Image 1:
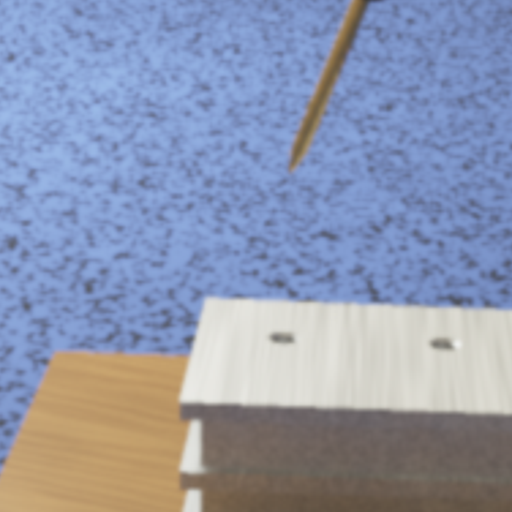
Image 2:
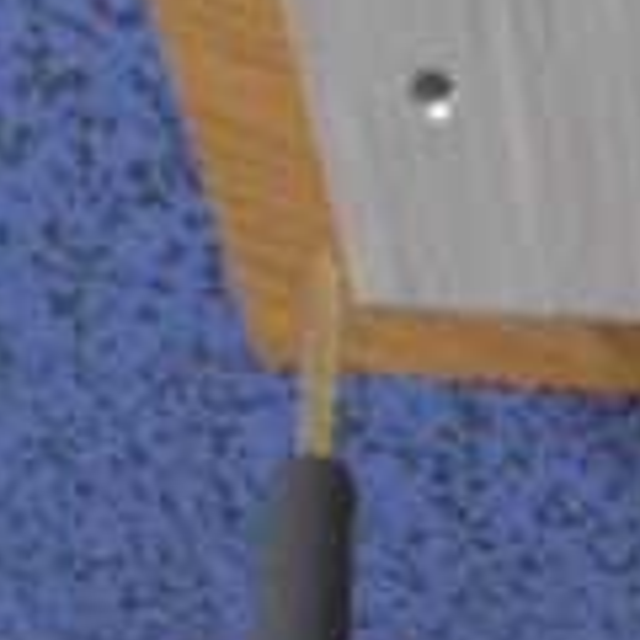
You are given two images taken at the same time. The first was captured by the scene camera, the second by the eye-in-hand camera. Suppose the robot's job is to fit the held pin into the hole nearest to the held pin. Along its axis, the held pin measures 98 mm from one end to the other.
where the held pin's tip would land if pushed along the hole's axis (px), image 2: [431, 74]
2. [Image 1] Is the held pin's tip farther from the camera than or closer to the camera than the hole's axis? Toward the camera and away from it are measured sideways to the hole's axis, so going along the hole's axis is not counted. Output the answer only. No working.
farther
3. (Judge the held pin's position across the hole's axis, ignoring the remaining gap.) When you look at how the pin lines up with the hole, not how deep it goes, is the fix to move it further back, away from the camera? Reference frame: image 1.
No
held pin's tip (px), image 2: [326, 250]
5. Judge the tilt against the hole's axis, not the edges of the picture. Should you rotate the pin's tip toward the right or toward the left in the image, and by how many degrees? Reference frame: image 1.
Toward the right, 20.5°
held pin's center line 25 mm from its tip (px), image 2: [316, 399]
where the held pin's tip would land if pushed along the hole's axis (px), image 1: [286, 333]
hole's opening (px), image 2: [432, 92]
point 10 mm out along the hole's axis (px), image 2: [402, 144]
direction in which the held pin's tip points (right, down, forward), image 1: [-0.40, 0.85, 0.35]
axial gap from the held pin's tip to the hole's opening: 33 mm
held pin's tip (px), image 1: [289, 173]
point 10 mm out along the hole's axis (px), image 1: [284, 289]
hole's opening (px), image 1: [283, 337]
